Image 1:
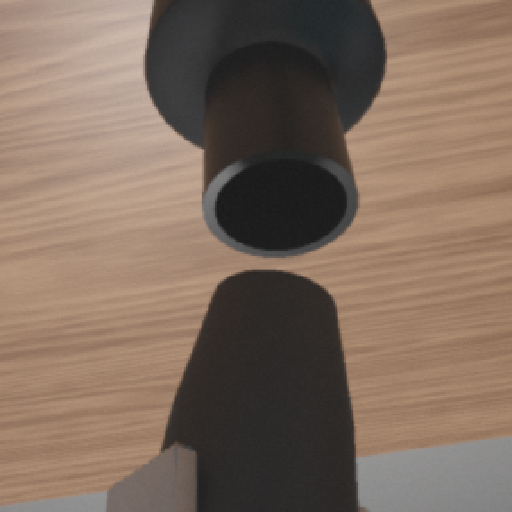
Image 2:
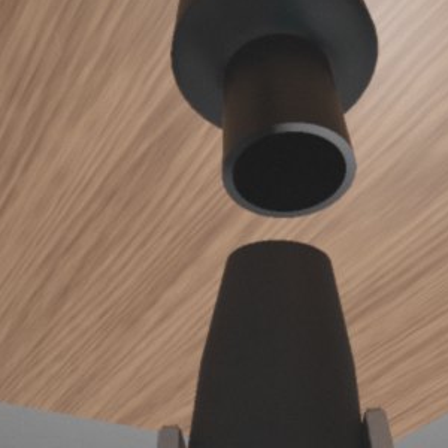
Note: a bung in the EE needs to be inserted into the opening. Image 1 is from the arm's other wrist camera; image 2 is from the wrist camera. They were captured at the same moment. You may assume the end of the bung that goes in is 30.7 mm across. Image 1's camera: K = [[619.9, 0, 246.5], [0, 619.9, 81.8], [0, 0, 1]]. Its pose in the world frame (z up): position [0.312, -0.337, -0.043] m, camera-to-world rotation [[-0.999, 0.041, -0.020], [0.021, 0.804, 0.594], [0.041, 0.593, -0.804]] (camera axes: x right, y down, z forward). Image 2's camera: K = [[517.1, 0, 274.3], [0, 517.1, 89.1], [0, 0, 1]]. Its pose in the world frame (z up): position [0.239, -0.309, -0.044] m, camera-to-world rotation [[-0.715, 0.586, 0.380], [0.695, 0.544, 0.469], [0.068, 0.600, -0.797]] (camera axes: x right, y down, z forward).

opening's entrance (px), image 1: (280, 208)
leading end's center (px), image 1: (274, 305)
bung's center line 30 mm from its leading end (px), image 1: (256, 478)
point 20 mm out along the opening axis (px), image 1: (289, 280)
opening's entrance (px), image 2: (289, 174)
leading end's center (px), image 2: (278, 265)
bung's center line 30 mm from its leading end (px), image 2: (276, 418)
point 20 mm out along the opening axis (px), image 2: (297, 235)
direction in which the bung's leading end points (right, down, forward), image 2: [0.02, -0.72, 0.70]
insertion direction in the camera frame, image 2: [-0.07, -0.60, 0.80]
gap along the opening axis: 27.9 mm
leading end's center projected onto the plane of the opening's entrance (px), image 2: (271, 175)
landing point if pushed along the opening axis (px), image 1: (265, 198)

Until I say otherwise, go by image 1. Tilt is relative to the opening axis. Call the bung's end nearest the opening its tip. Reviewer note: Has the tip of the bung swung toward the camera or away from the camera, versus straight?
The tip has swung 2° toward the camera.

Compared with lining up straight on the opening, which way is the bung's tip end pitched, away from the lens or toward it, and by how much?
Toward the lens, 2°

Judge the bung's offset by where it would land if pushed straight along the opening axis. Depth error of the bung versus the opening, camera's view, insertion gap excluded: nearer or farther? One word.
nearer

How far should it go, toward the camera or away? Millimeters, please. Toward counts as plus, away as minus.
-3.6 mm

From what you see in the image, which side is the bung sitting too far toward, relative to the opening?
The left

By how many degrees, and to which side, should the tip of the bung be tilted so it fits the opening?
10° to the left
